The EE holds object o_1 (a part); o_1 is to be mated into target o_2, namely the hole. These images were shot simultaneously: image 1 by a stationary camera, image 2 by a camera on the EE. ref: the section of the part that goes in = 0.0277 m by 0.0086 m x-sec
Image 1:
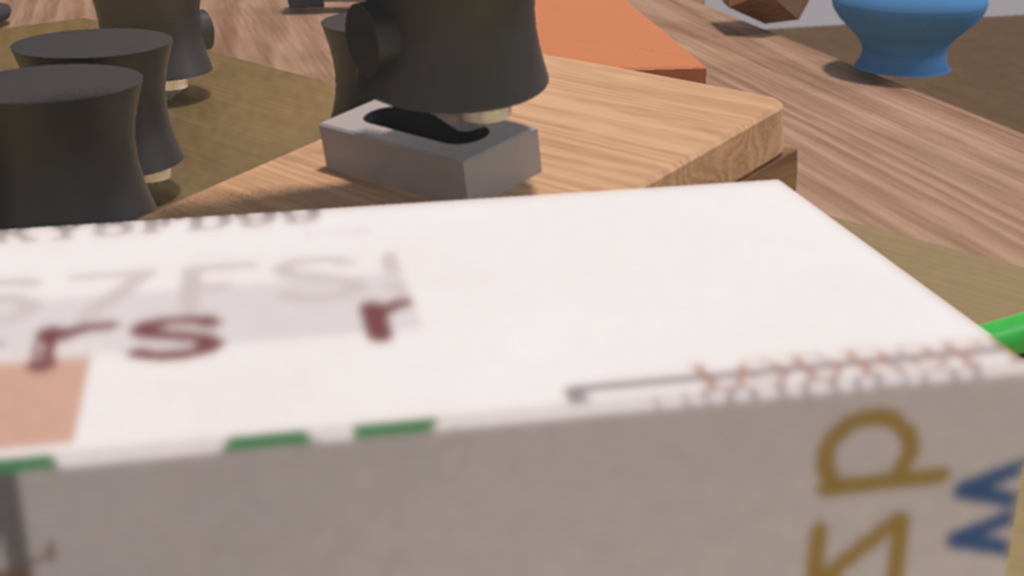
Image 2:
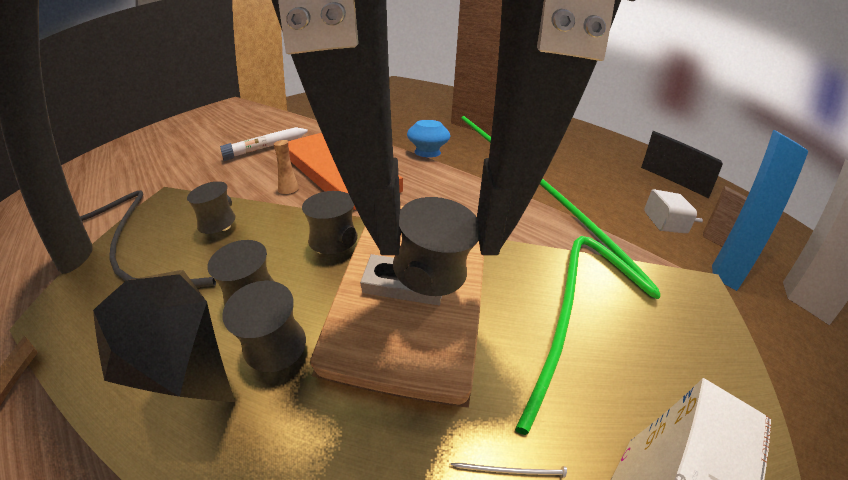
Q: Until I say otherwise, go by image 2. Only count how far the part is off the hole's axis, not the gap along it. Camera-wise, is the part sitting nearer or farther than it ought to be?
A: nearer
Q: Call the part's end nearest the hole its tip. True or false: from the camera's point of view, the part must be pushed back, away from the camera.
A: True
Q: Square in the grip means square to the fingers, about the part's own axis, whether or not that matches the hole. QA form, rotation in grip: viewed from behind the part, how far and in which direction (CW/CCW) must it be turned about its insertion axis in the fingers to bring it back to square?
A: 23° CCW
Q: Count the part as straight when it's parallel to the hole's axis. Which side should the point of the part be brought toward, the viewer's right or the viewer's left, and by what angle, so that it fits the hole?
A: The viewer's right, 7°
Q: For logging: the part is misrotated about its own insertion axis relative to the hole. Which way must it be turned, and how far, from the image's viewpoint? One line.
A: counterclockwise 14 degrees
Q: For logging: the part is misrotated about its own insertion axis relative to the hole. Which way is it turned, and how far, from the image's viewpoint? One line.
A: clockwise 14 degrees
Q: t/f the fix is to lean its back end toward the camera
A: true
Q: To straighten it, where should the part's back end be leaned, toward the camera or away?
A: It should be leaned toward the camera.
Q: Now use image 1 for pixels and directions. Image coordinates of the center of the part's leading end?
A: (452, 118)
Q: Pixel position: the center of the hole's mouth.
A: (424, 124)
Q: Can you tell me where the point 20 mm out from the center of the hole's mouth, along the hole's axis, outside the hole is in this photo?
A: (408, 10)
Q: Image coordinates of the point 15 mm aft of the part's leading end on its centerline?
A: (451, 29)
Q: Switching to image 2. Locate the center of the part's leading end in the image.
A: (427, 277)
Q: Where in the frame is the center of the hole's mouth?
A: (403, 273)
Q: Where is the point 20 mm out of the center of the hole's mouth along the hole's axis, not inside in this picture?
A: (402, 242)
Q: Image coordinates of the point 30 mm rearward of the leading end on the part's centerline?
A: (439, 225)
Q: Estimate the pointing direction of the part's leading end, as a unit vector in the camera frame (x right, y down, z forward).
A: [-0.14, 0.74, 0.66]
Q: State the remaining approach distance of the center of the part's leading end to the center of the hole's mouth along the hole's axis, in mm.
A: 5 mm
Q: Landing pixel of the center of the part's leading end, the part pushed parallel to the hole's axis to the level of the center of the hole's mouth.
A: (427, 283)
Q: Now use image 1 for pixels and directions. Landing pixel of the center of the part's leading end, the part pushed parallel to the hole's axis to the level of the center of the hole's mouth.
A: (456, 144)
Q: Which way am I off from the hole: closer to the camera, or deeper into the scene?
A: Closer to the camera.
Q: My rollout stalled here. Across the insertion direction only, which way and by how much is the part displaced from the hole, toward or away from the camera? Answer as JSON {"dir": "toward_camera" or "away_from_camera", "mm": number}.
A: {"dir": "toward_camera", "mm": 11}
